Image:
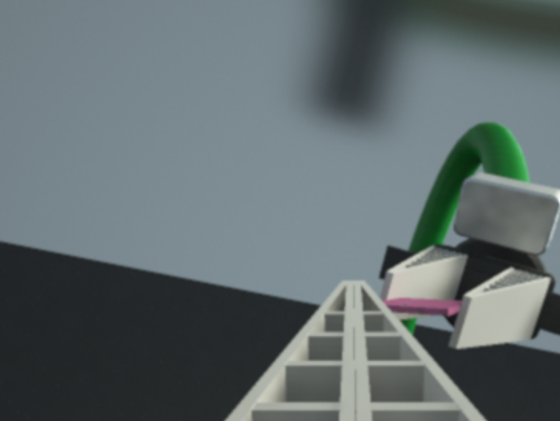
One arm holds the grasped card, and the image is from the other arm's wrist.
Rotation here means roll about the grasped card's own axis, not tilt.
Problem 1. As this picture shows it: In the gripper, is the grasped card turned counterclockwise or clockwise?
counterclockwise
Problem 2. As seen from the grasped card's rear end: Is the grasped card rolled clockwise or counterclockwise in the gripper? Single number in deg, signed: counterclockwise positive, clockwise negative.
-14
